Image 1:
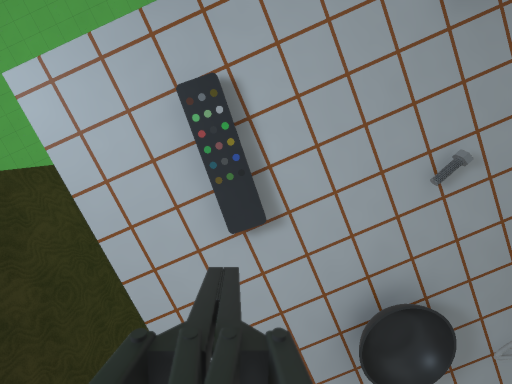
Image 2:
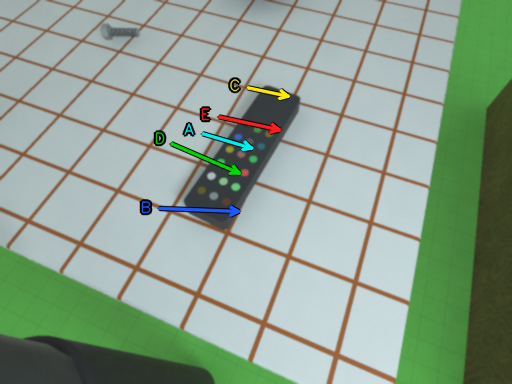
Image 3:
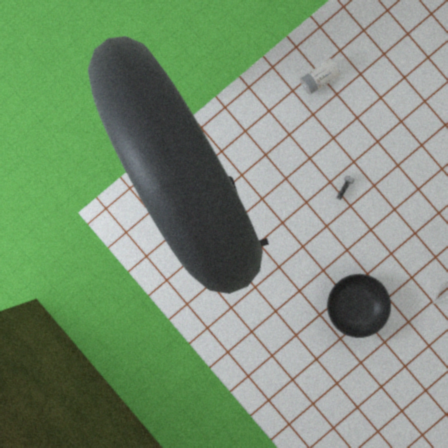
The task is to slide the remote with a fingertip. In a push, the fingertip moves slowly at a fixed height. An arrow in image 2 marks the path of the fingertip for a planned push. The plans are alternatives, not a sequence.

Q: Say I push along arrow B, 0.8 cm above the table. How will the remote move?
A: It slides, and turns counterclockwise by about 25° (seen from above).

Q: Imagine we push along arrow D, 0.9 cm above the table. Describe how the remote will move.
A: It slides, and turns counterclockwise by about 25° (seen from above).
